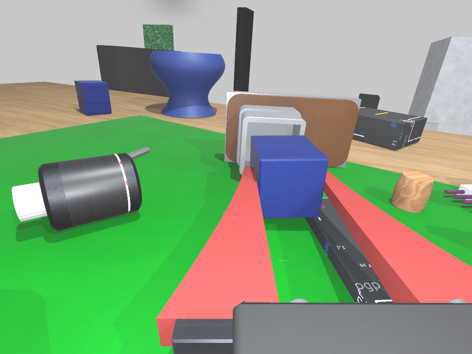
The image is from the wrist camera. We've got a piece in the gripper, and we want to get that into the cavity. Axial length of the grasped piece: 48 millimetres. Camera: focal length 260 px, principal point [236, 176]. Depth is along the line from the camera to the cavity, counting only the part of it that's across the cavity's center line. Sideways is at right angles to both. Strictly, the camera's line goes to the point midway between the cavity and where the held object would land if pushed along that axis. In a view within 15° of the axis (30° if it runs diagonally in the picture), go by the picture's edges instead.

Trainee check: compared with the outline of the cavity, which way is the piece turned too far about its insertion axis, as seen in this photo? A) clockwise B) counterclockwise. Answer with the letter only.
B
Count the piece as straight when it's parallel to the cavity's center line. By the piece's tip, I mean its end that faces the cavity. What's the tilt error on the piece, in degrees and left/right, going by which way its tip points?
2° left
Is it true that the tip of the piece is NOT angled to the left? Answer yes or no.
no
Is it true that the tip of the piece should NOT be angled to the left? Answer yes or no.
yes
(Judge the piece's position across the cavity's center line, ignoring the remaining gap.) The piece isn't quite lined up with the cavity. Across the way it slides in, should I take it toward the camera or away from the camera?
toward
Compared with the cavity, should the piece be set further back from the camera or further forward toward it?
Further forward
